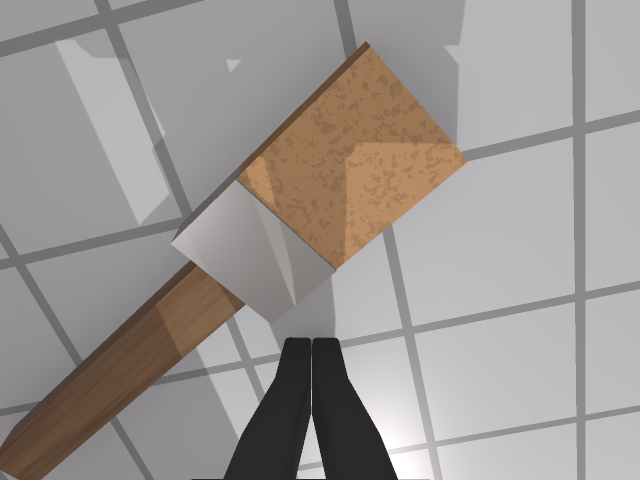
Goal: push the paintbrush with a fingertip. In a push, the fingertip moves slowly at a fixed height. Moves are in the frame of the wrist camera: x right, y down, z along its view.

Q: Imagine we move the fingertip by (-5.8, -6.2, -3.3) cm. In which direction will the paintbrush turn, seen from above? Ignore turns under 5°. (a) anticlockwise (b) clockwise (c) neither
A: a
